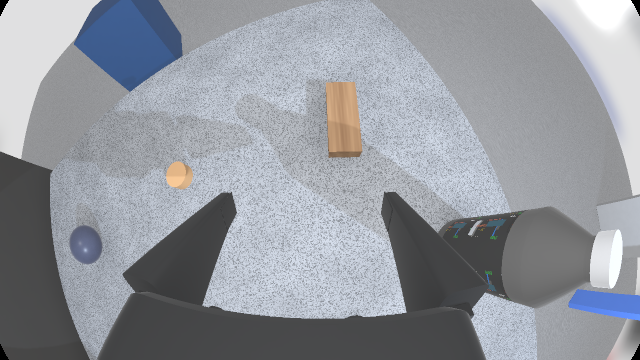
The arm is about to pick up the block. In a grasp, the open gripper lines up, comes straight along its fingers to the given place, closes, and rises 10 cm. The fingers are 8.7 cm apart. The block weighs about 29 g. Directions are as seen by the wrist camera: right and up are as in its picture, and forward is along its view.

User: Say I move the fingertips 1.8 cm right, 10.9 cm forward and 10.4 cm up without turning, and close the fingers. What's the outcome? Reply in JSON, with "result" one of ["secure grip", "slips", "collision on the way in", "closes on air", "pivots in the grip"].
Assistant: {"result": "secure grip"}

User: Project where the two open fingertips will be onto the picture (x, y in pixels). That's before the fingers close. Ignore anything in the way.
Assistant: [290, 98] and [368, 98]

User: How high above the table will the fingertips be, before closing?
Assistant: 0.7 cm
